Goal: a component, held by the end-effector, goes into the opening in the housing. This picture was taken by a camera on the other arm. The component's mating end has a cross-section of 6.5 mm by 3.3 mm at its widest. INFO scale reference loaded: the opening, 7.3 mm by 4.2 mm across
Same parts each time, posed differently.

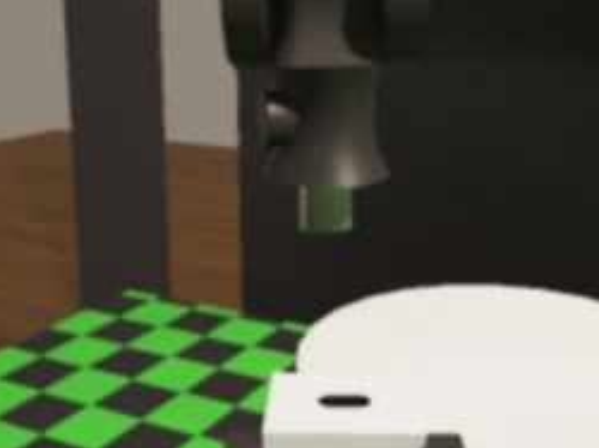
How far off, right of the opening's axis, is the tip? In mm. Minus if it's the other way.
-2.3

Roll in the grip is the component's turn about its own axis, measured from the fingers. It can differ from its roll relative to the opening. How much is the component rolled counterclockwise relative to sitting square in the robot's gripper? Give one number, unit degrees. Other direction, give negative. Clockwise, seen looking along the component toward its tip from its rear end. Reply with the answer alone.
17

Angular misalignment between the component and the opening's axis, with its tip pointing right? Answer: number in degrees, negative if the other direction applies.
0

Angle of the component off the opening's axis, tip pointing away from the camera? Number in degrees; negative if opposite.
0

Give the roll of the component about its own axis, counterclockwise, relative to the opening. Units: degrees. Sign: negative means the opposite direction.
17

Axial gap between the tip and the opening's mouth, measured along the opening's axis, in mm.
24.0 mm

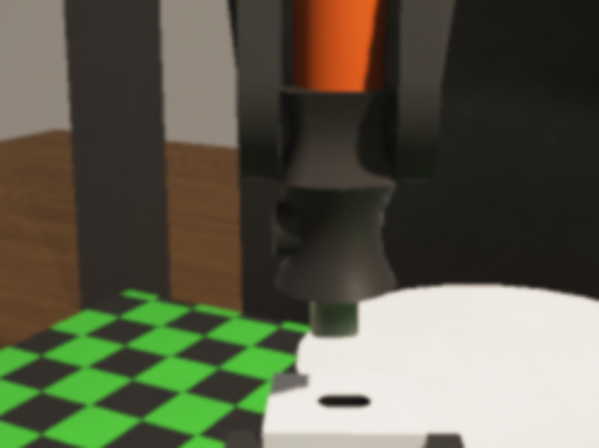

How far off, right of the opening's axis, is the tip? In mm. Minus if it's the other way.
-1.3

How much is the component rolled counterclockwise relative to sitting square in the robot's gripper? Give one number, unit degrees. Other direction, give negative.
7

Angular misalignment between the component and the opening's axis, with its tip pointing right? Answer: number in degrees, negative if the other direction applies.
-1

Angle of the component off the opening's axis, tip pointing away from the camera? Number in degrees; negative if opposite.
0

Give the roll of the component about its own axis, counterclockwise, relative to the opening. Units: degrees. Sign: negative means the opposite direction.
7

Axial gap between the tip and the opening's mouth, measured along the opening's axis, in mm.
9.5 mm

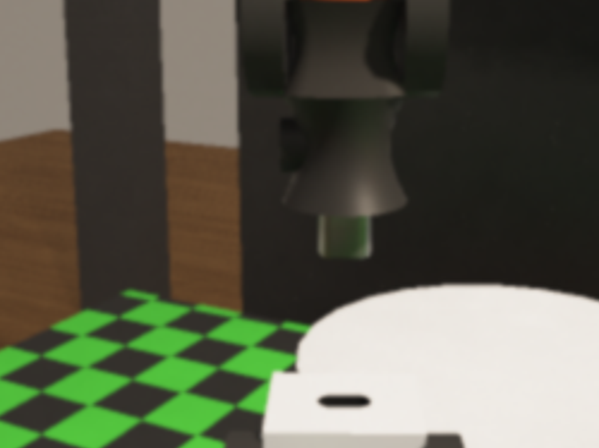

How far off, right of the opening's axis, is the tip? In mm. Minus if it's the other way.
0.0

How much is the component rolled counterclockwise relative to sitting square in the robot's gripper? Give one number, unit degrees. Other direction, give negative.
0

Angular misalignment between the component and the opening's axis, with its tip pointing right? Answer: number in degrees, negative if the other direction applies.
0

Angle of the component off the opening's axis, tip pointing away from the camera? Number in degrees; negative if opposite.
0

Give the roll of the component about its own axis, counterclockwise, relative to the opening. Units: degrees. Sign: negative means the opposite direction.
0

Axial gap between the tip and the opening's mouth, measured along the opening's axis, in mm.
20.3 mm

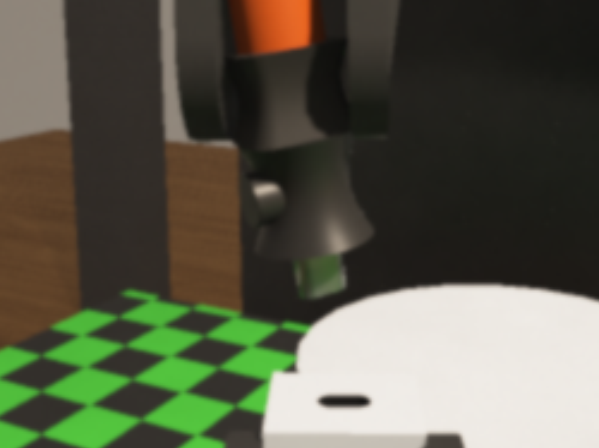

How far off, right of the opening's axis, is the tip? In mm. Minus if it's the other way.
-2.8

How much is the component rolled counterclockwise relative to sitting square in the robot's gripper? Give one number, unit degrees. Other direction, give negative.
27

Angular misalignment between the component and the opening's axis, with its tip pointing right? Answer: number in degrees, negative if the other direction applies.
9

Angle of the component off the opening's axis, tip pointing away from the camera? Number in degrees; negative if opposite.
0

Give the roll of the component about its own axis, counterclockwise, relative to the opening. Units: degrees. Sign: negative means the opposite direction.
27

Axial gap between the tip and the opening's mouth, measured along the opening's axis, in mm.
14.5 mm

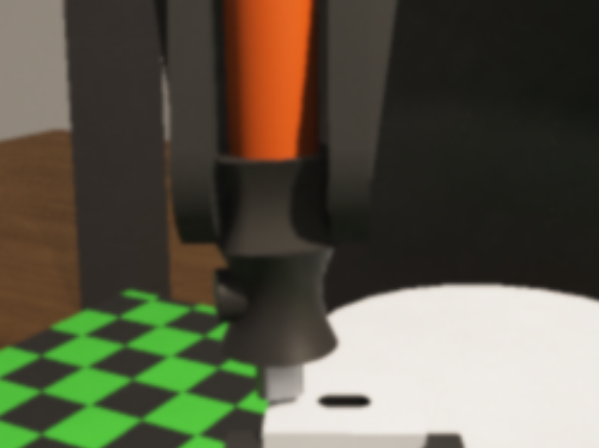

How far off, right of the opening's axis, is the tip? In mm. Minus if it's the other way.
-8.4

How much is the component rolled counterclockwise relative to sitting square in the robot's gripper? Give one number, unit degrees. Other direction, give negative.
14

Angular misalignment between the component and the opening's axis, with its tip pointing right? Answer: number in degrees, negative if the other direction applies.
1

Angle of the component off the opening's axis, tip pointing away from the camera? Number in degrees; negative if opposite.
-1

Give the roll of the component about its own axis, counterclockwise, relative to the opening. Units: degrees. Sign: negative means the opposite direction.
14

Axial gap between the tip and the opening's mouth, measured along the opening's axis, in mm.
1.1 mm

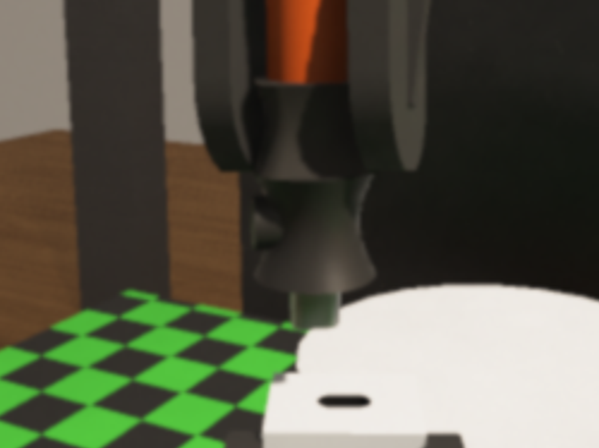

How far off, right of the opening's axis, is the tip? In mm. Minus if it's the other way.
-3.8

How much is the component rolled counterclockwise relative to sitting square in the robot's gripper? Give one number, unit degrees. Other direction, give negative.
25

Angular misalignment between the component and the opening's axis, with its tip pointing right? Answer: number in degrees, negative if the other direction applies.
0

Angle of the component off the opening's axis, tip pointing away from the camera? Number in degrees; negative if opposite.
0

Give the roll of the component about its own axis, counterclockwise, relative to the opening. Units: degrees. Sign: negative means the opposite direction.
11

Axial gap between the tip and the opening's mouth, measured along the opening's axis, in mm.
10.3 mm
